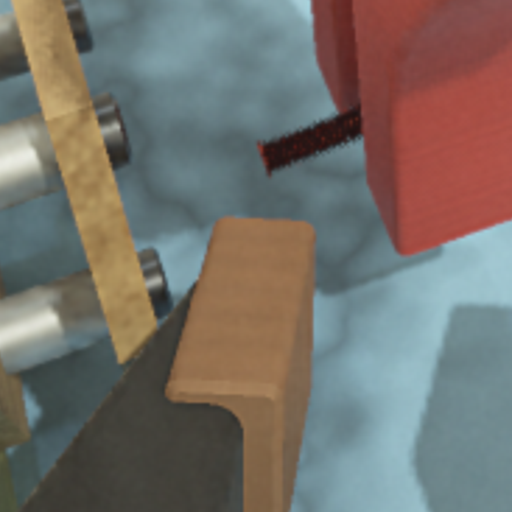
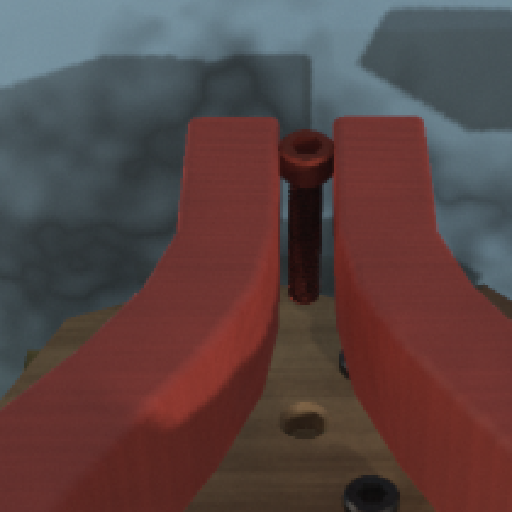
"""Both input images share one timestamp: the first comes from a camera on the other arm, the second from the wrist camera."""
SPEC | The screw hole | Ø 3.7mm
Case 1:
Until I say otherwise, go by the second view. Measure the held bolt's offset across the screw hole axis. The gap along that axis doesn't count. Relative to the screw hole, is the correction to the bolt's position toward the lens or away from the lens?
Toward the lens
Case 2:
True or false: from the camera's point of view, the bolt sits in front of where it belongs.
False
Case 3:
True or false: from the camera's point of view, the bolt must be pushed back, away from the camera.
False
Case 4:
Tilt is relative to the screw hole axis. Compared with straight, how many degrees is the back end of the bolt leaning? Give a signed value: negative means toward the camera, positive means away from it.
-5.4°
